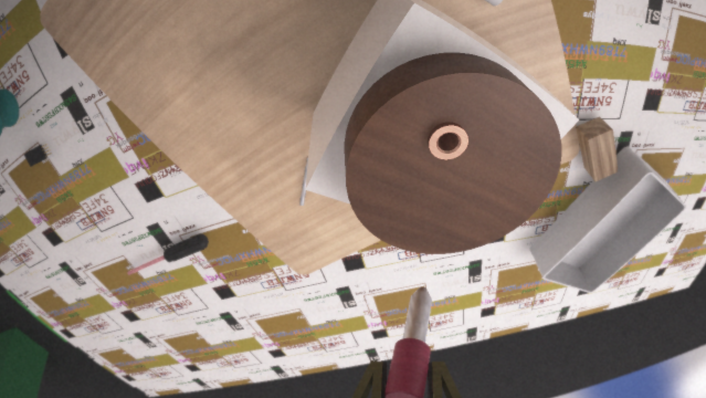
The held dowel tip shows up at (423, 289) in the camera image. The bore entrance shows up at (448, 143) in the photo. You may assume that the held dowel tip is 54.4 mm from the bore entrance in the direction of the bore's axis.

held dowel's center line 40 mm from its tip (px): (407, 379)
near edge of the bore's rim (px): (446, 134)
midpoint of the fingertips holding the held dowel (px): (407, 364)
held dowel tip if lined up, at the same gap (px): (485, 224)
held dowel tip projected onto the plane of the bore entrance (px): (402, 202)

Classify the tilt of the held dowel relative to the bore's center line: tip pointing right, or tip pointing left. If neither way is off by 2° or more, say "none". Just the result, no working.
right

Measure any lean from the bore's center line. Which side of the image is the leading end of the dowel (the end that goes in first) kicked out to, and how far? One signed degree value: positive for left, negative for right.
-17°

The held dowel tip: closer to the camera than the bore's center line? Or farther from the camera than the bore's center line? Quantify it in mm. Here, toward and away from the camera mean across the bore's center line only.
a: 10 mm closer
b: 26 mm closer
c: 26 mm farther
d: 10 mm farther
c

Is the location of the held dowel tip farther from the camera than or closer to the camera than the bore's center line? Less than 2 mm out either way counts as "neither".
farther

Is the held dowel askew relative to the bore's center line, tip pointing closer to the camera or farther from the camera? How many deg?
farther, 8°

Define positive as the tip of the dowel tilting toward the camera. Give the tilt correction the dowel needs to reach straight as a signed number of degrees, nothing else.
8

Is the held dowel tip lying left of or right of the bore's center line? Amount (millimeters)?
left, 29 mm
